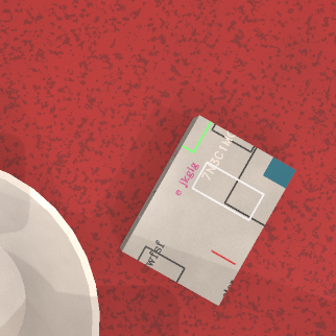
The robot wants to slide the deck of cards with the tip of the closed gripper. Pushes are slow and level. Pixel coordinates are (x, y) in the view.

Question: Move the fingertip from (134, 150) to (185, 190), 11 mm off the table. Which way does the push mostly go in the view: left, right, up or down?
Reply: right

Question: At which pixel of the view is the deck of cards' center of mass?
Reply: (205, 209)

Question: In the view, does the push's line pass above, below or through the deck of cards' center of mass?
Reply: Through it

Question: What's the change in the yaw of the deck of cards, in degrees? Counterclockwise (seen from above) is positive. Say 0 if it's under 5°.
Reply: 0
